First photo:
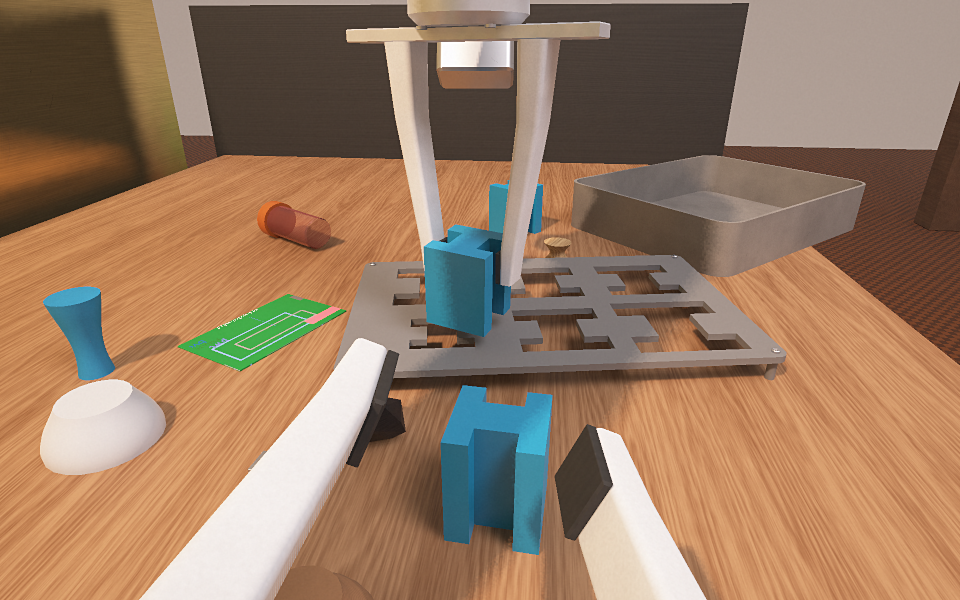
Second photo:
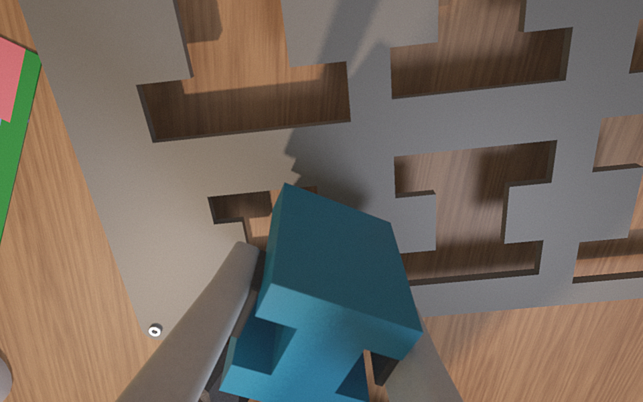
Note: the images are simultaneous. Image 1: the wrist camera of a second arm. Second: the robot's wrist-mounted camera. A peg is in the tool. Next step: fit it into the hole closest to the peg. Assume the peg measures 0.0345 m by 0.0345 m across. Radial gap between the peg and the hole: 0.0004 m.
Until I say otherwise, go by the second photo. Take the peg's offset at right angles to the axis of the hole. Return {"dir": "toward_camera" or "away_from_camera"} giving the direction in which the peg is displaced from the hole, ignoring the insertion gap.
{"dir": "toward_camera"}

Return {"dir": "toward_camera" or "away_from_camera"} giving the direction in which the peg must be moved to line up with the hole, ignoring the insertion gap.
{"dir": "away_from_camera"}

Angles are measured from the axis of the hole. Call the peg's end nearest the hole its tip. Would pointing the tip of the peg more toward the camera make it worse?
Yes

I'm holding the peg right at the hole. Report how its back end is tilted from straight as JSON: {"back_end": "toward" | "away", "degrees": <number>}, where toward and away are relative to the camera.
{"back_end": "away", "degrees": 4}

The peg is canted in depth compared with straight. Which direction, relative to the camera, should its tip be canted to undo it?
Away from the camera

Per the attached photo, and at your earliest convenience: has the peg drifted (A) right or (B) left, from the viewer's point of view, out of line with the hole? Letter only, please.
A

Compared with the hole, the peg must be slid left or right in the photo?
Left

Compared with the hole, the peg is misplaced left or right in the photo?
Right

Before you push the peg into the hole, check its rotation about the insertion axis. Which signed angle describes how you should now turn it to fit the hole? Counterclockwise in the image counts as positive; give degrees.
+30°
